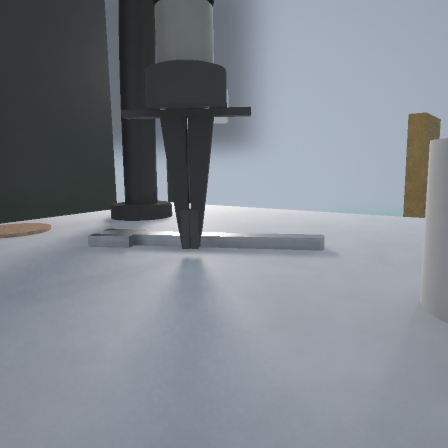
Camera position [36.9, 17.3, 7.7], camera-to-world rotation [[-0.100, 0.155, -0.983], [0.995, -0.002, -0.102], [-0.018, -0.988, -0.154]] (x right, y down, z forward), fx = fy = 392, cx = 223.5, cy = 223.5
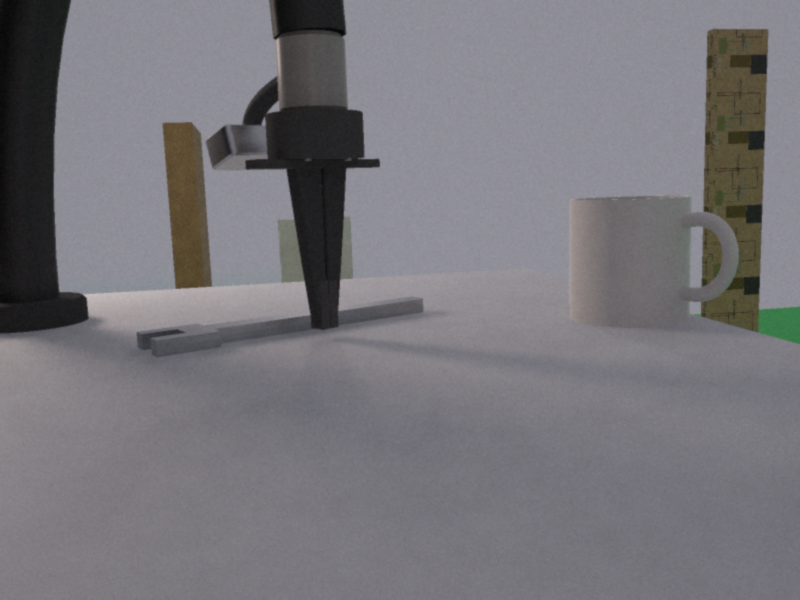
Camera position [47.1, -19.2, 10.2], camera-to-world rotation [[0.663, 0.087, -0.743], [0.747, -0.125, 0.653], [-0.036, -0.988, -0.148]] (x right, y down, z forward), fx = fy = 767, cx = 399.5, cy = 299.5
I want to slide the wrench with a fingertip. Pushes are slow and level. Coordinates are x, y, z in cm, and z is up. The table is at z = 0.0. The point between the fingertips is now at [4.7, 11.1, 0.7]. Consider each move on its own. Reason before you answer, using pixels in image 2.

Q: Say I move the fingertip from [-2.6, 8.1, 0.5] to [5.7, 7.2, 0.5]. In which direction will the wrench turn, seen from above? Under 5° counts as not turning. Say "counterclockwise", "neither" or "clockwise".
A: Center of mass: [285, 323]
Path: [232, 324] to [285, 341]
Looking along the push, its line passes 2.9 cm right of the center of mass.
Pushing on the right turns it counterclockwise.
Answer: counterclockwise

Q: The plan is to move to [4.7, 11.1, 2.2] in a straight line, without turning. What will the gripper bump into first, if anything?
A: Path of the gripper's tip: [325, 327] to [323, 305]
Height above the table: 0.7 cm to 2.2 cm
Nothing is in the way.
Answer: Nothing
